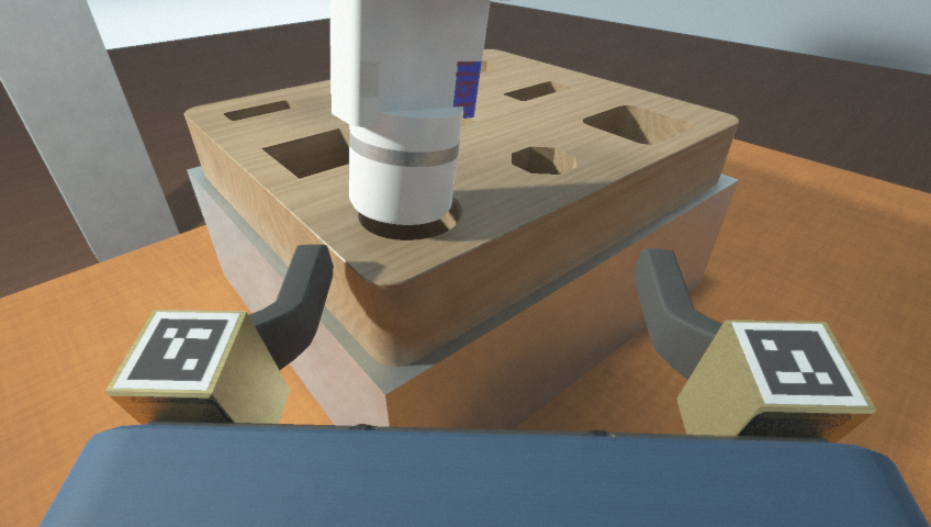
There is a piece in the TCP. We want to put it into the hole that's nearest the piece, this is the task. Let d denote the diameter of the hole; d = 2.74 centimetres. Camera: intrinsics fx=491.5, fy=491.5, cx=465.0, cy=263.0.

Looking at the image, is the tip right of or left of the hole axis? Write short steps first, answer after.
Tip at (401, 202), hole at (411, 211)
Gap along the axis ≈ 4.4 mm
Pushed straight in, it lands at (402, 216)
Its miss has a component of 9.2 px left
Scale that way ≈ 3.65 px/mm
Offset = 9.2 / 3.65 = 2.5 mm
Answer: Left
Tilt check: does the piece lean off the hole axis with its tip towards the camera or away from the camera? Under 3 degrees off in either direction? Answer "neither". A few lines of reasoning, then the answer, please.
If it were straight, the piece would be seen about 61° from end-on
It's seen about 65° from end-on
Its tail end leans 65 - 61 = 4° away from the camera, so its tip points towards the camera
Answer: Towards
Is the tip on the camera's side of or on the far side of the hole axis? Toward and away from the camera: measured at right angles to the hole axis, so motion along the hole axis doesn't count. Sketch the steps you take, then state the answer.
Tip at (401, 202), hole at (411, 211)
Gap along the axis ≈ 4.4 mm
Pushed straight in, it lands at (402, 216)
Its miss has a component of 4.7 px towards the camera
Scale that way ≈ 1.84 px/mm
Offset = 4.7 / 1.84 = 2.6 mm
Answer: Camera's side
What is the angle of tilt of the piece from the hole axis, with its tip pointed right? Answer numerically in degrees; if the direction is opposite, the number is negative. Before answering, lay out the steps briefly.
Tip at (401, 202)
30 mm back along its center line: (408, 87)
If it were straight, that would be at (392, 88)
The difference has a component of 16.8 px right
At about 4.29 px/mm, that's 16.8 / 4.29 = 3.9 mm
Its tail end leans asin(3.9 / 30) = 7° that way, so its tip points left
Answer: -7
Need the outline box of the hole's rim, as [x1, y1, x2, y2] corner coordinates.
[361, 188, 460, 238]
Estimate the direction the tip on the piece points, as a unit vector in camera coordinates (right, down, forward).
[-0.13, 0.85, 0.51]
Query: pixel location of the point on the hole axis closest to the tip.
(410, 197)
